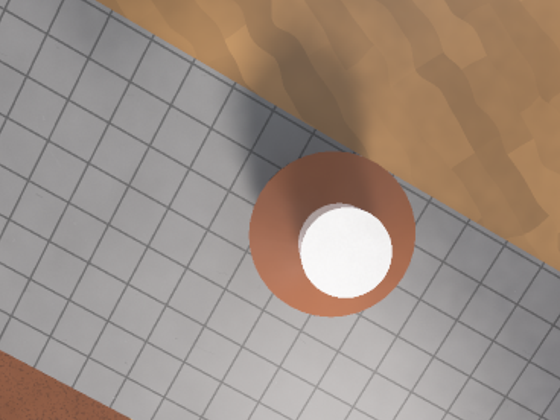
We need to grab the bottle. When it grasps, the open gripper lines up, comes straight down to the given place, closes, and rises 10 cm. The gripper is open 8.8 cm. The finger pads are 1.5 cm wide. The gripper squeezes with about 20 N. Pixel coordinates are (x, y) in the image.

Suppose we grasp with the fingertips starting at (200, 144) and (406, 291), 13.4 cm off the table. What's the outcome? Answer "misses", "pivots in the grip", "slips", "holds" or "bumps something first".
holds
